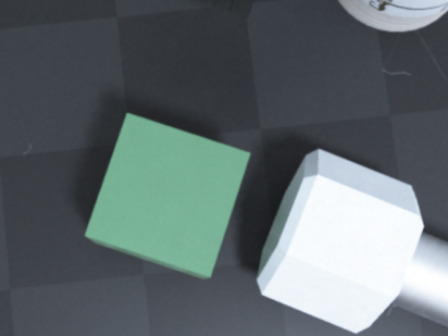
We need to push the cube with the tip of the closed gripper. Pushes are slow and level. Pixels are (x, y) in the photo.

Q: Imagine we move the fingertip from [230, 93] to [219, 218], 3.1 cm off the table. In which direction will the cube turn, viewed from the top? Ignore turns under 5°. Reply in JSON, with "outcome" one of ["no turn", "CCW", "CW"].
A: {"outcome": "CW"}

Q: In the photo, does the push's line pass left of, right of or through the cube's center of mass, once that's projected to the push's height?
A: Right of it

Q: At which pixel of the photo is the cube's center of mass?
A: [167, 201]

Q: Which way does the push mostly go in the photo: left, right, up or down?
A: down
